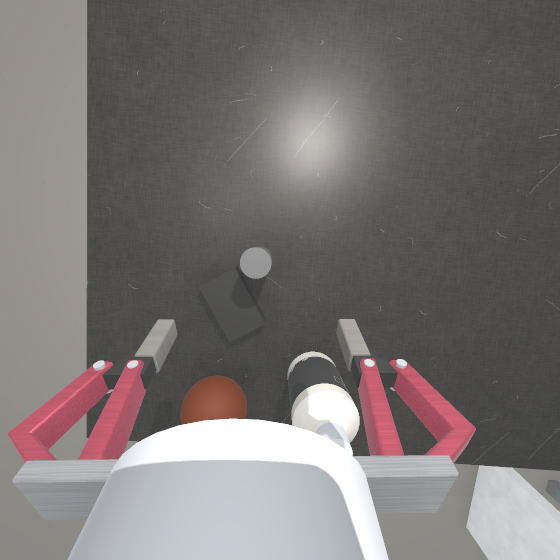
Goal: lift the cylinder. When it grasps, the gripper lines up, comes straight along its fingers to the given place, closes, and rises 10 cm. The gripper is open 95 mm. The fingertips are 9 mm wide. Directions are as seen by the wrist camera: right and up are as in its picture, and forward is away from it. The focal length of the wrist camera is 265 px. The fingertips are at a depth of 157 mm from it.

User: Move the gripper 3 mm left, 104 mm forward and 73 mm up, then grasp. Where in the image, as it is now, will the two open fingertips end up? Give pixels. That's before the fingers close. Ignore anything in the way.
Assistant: (215, 233) and (311, 234)

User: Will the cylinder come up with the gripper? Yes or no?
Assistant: No
